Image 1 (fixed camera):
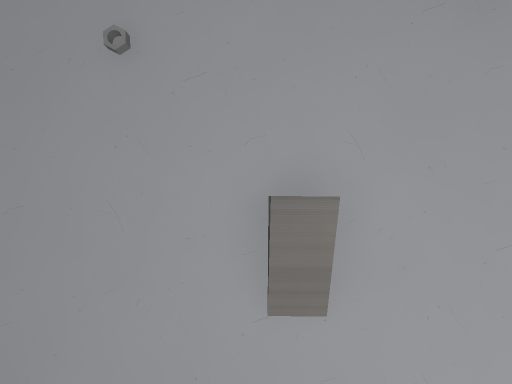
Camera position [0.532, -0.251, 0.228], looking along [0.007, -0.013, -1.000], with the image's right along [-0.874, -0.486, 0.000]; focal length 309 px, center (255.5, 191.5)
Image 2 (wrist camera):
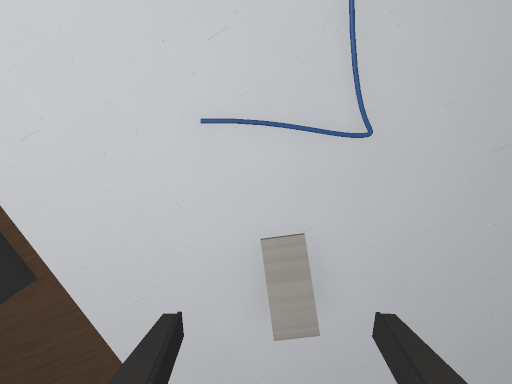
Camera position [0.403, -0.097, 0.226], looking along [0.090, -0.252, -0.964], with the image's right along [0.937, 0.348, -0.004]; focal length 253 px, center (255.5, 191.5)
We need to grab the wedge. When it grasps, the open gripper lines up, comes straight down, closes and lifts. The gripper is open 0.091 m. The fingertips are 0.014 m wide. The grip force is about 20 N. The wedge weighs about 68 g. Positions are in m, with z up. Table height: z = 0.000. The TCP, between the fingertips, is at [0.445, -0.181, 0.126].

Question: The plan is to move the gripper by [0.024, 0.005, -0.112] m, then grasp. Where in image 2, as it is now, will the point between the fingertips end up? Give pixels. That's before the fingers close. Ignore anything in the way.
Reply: [294, 232]

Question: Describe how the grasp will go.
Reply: The fingers miss it, and close on air.

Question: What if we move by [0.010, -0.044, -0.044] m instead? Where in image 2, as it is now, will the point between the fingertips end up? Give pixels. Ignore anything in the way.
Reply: [263, 327]

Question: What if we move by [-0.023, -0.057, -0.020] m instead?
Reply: [204, 359]

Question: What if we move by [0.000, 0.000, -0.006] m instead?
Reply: [277, 314]

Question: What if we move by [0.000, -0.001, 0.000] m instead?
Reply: [277, 325]

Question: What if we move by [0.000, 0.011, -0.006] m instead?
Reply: [285, 296]

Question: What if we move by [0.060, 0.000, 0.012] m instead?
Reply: [401, 381]

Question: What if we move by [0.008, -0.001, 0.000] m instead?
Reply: [293, 330]
